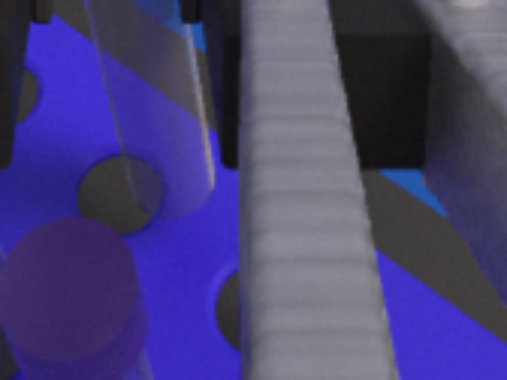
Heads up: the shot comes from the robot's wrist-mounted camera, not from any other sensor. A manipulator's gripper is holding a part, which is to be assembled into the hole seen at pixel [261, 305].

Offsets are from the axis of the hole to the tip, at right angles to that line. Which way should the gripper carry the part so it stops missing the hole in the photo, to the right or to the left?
It should carry it to the right.
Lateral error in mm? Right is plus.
-9 mm
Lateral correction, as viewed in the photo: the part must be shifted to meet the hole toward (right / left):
Right
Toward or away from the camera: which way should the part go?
Toward the camera
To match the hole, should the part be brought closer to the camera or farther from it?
Closer
